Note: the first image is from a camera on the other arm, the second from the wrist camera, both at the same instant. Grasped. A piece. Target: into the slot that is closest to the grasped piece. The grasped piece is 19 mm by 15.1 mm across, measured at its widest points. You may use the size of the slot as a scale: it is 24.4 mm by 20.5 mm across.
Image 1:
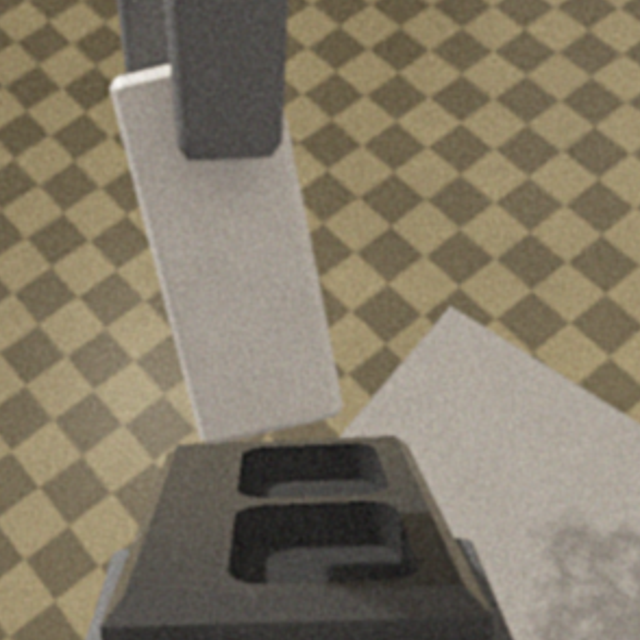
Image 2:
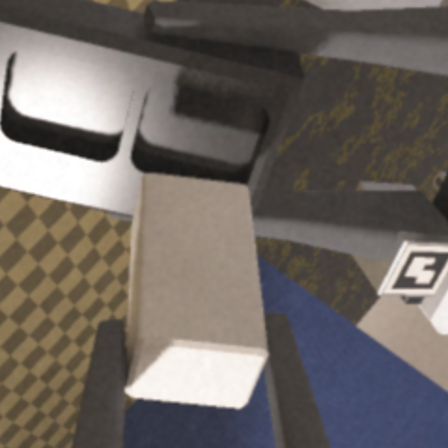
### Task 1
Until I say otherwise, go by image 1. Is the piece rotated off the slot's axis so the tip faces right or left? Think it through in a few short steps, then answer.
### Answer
Tip at x=267, y=404
20 mm back along its center line: x=227, y=228
If it were straight, that would be at x=258, y=221
The difference has a component of 31.0 px left
At about 9.46 px/mm, that's 31.0 / 9.46 = 3.3 mm
Its back end leans asin(3.3 / 20) = 9° that way, so its tip points right
Answer: Right
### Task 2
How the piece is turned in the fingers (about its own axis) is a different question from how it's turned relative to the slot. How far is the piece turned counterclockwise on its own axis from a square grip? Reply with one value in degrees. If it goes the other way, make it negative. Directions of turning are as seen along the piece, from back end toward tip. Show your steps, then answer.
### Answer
Across its tip, its midline runs from x=208, y=417 to x=326, y=390
Square in the fingers, that would run from x=210, y=421 to x=323, y=387
So it's rolled about 13° clockwise
Answer: -13
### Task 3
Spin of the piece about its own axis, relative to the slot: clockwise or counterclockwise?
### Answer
Counterclockwise
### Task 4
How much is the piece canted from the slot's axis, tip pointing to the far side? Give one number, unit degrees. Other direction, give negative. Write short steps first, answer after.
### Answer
If it were straight, the piece would be seen about 76° from end-on
It's seen about 71° from end-on
Its back end leans 76 - 71 = 5° to the near side, so its tip points to the far side
Answer: 5
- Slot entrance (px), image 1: x=318, y=538
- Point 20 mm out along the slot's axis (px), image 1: x=313, y=369
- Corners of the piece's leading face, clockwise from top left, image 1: x=208, y=393, x=317, y=368, x=337, y=416, x=209, y=445
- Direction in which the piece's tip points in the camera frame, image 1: [0.23, 0.91, 0.34]
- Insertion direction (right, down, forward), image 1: [0.06, 0.96, 0.26]
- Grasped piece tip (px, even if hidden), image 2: x=188, y=206
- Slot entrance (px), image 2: x=198, y=139
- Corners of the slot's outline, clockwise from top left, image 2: x=149, y=78, x=275, y=108, x=243, y=197, x=126, y=169
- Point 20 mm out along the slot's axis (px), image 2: x=196, y=194
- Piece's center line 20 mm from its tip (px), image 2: x=191, y=291
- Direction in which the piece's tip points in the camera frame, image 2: [0.03, -0.69, 0.73]
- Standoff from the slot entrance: 16.2 mm
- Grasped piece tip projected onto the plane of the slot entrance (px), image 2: x=190, y=162
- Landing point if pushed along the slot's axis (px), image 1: x=273, y=539
